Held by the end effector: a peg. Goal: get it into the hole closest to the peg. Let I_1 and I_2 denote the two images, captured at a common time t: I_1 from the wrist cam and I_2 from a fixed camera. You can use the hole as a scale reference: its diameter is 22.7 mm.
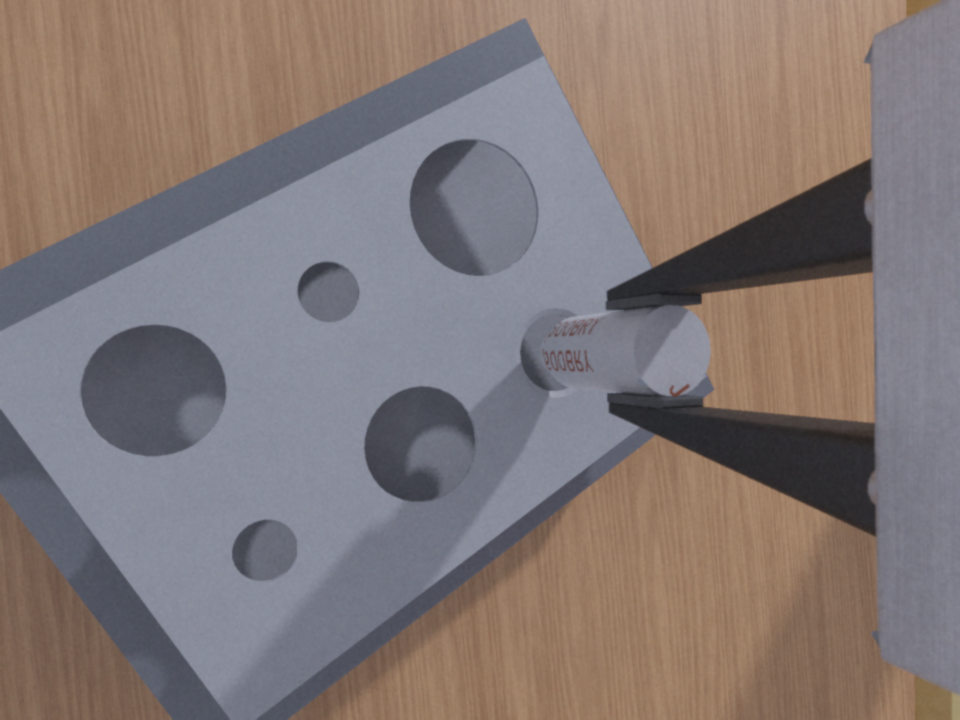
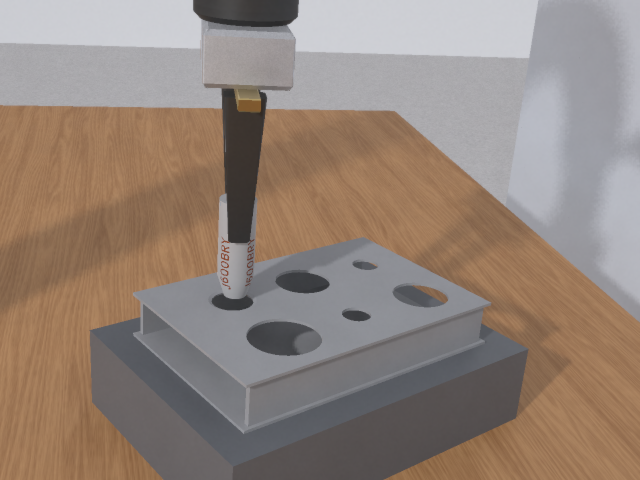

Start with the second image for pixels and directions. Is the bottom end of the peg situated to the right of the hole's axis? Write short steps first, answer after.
Tip at [234, 294], hole at [232, 299]
Gap along the axis ≈ 3.4 mm
Pushed straight in, it lands at [234, 299]
Its miss has a component of 2.1 px to the right
Scale that way ≈ 1.85 px/mm
Offset = 2.1 / 1.85 = 1.1 mm
So: Yes

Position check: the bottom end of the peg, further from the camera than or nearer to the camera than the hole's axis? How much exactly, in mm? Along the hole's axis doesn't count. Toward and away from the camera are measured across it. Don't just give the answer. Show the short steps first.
The second image: tip at [234, 294], hole at [232, 299]
The first image: tip at [558, 353], hole at [556, 352]
Let g be the gap along the axis, d the offset away from the second image's camera, and s the offset to the right in the second image
s ≈ 1.1 mm
In the second image it looks 3.1 mm out along the axis: 0.9 g + 0.44 d = 3.1
In the first image it looks 0.1 mm across the axis (down is positive): 1.0 d - 0.06 s = 0.1
Solving: g = 3.4 mm, d = 0.2 mm
So: 0.2 mm further

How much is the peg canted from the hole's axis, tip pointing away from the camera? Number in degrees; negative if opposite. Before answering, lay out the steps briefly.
If it were straight, the peg would be seen about 64° from end-on
It's seen about 64° from end-on
Its back end leans 64 - 64 = 0°
So: 0

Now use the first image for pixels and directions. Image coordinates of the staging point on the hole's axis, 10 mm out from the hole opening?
[572, 352]

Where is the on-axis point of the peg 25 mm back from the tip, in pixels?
[602, 352]

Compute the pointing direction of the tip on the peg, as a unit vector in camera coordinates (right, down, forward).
[-0.36, 0.01, 0.93]

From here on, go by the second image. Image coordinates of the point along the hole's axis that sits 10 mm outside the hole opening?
[233, 283]

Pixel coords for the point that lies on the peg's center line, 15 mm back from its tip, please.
[235, 268]

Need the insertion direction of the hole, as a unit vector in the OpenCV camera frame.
[-0.07, 0.92, 0.38]

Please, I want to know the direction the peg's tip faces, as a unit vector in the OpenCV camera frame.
[-0.07, 0.92, 0.38]

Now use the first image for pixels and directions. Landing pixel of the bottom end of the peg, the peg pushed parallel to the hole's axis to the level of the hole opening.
[553, 353]
